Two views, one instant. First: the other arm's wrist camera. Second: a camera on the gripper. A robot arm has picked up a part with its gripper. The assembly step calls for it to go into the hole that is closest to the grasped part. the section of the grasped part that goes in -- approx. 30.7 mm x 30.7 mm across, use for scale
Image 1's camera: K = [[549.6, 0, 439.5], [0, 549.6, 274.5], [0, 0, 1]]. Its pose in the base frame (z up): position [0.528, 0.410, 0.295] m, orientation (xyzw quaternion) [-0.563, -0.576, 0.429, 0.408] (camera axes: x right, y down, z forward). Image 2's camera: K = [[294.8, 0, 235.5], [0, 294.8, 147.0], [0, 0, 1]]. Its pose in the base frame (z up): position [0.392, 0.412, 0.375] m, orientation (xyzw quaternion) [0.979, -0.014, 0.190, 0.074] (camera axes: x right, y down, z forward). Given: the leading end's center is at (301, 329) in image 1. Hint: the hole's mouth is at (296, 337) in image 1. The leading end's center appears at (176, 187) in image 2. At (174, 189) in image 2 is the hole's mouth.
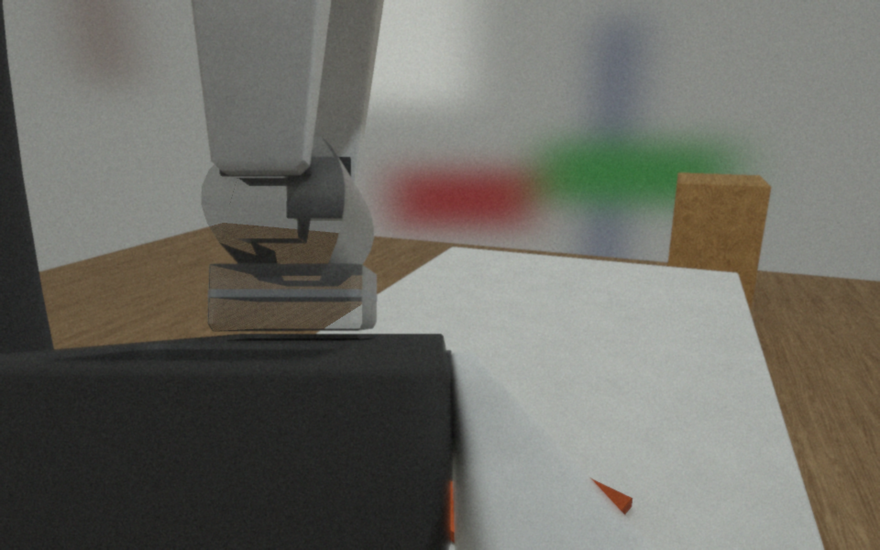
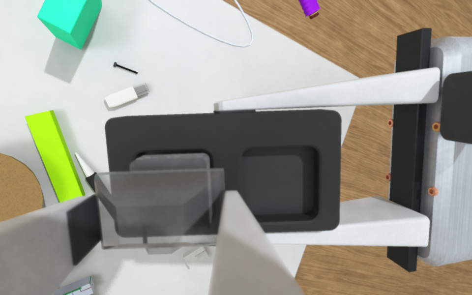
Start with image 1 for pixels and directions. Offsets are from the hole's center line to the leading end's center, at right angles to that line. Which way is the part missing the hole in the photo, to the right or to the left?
It's missing it to the right.
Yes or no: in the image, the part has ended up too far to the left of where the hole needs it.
No
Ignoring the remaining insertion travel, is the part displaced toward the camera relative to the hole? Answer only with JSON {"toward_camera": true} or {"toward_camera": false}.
{"toward_camera": true}
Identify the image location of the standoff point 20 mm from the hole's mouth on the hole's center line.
(298, 249)
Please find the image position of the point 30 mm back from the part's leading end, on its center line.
(303, 196)
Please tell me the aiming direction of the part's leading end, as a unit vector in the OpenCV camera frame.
[0.00, 1.00, -0.08]
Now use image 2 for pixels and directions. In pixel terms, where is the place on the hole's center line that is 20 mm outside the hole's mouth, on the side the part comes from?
(163, 204)
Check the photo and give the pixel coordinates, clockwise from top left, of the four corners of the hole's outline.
(132, 152), (211, 150), (214, 224), (138, 227)
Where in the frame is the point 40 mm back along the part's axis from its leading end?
(151, 224)
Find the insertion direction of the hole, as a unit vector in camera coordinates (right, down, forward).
[0.00, -0.15, 0.99]
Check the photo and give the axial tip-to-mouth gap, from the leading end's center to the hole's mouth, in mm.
2 mm
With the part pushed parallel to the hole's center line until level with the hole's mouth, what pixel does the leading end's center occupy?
(177, 186)
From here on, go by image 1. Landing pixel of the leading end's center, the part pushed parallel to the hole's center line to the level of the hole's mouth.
(300, 337)
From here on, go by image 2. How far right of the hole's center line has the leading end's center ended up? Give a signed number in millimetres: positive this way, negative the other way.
+2
